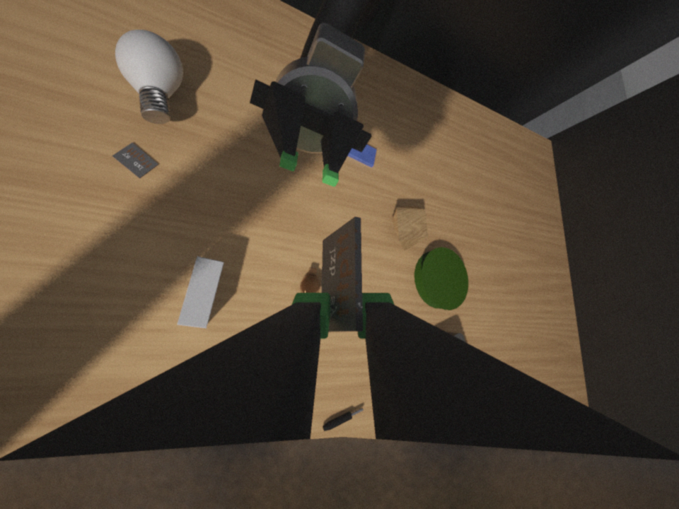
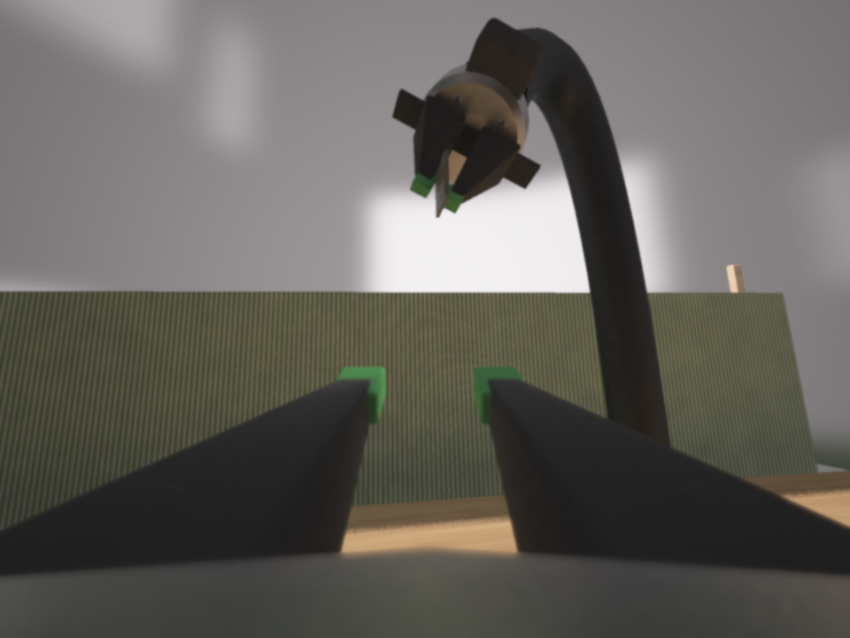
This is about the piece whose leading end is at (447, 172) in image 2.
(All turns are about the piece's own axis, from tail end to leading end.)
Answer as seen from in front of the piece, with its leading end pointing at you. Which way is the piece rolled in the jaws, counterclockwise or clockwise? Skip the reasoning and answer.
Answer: Counterclockwise
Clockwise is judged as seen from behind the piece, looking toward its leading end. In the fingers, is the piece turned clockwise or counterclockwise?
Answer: Clockwise
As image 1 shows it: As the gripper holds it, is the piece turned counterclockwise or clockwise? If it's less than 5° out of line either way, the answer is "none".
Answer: Clockwise
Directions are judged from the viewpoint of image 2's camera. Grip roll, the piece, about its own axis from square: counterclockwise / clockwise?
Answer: Counterclockwise
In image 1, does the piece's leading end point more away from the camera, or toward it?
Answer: Away
